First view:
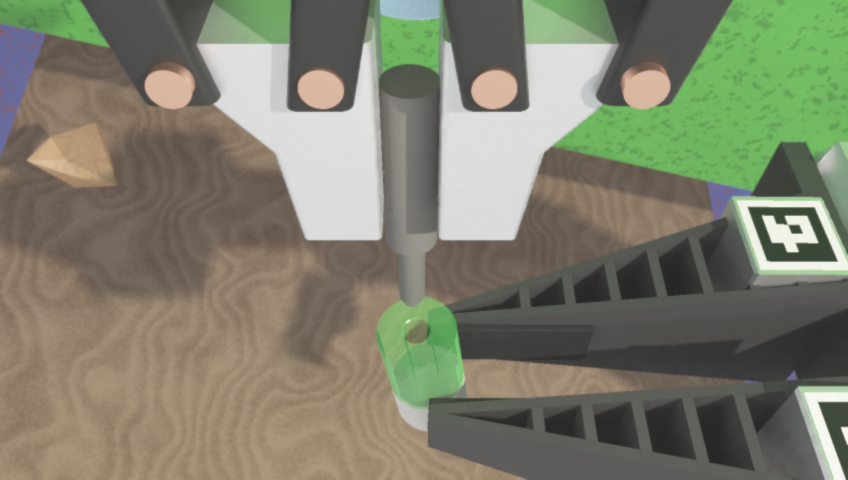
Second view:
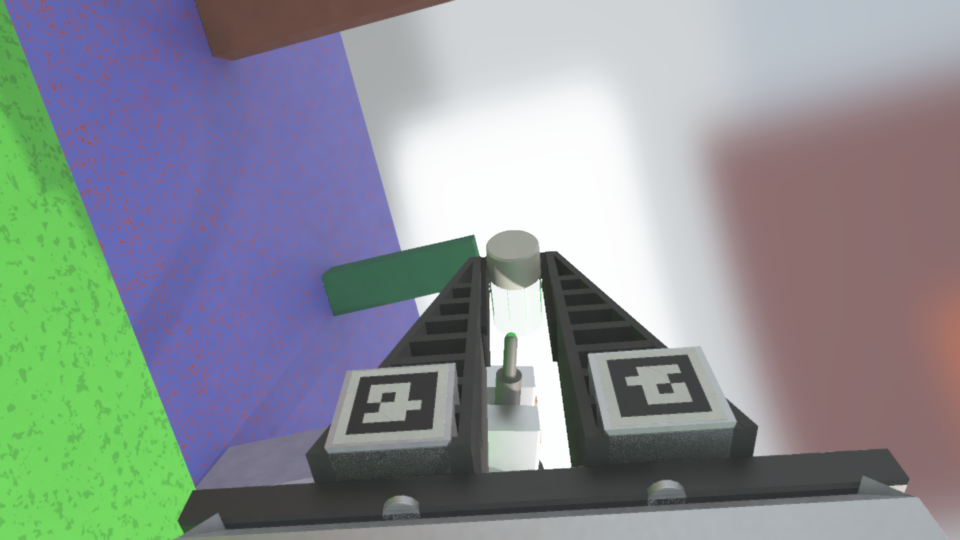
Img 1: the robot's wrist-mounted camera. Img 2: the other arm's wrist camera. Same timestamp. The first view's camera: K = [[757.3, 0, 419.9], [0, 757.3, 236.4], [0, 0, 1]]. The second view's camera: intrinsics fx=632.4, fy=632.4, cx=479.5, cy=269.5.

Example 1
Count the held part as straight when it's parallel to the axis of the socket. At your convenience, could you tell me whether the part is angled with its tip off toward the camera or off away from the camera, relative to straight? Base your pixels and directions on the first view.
Toward
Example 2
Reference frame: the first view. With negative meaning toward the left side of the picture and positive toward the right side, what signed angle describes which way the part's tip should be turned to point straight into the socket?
+8°
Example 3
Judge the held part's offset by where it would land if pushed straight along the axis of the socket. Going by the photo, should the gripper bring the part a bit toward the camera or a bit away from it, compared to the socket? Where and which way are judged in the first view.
A bit toward the camera, 2.0 mm.
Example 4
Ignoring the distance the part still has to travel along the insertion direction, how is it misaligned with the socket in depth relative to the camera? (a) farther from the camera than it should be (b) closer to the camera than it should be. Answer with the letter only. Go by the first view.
a
